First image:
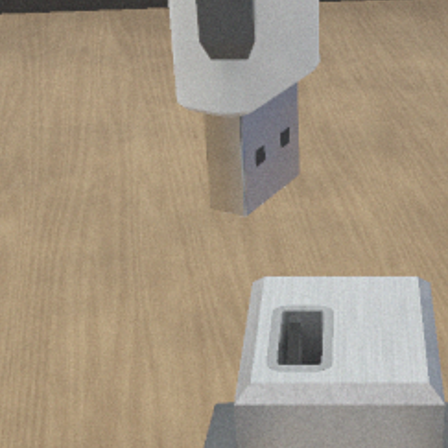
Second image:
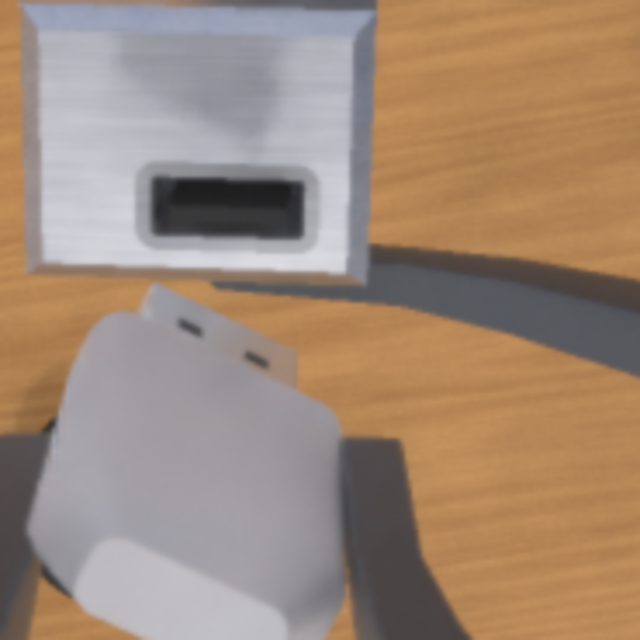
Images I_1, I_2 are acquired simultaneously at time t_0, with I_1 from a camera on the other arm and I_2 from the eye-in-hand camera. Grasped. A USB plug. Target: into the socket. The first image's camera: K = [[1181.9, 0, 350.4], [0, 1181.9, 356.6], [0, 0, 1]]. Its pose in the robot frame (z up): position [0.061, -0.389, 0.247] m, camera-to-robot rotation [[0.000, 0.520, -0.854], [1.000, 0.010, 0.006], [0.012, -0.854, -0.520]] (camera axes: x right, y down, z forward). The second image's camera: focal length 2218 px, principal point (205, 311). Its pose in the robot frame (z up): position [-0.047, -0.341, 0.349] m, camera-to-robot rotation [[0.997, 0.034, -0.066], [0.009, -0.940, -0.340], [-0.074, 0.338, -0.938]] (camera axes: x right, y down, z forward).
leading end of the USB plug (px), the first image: (256, 192)
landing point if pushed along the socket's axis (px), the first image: (262, 337)
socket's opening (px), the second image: (227, 208)
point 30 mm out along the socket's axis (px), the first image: (294, 84)
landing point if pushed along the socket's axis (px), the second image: (228, 260)
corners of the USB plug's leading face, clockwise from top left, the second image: (153, 280), (299, 351), (271, 401), (126, 331)
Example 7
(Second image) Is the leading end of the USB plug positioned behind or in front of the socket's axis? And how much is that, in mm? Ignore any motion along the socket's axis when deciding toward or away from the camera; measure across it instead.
behind, 4.3 mm
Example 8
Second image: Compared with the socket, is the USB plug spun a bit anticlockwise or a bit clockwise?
clockwise
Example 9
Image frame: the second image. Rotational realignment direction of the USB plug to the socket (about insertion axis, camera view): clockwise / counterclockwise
counterclockwise
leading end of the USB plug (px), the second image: (212, 341)
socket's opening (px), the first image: (301, 337)
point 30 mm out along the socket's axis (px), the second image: (198, 343)
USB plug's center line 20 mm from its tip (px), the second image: (199, 452)
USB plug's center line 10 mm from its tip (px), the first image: (252, 103)
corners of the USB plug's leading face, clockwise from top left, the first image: (209, 210), (265, 168), (300, 175), (246, 218)
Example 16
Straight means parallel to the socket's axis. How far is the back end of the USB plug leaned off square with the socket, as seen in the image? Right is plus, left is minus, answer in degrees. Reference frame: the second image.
2°
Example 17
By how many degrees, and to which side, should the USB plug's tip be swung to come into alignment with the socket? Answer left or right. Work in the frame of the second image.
2 degrees, right
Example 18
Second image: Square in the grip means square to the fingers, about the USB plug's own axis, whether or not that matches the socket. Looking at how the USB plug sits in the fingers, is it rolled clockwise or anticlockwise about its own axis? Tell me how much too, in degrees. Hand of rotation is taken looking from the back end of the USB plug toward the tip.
clockwise, 26°
